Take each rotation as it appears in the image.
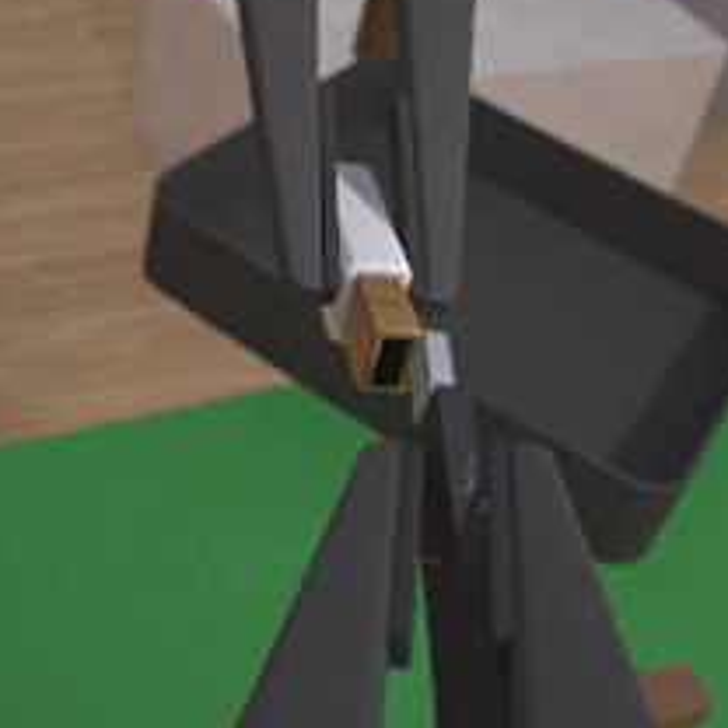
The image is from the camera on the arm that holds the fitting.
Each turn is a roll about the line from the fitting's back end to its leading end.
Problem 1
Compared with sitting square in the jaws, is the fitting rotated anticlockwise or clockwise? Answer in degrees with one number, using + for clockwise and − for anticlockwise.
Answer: 18.1
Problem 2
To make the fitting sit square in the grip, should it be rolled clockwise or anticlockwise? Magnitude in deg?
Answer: Anticlockwise, 18.1°
